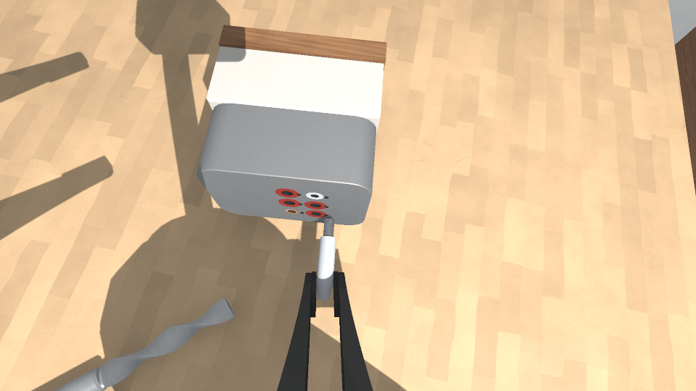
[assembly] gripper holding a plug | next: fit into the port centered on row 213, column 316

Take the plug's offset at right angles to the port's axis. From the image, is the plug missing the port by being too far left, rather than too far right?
No

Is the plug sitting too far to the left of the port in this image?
No

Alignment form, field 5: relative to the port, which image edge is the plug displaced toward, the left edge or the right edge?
Right edge

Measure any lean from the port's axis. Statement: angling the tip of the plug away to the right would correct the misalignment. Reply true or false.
true
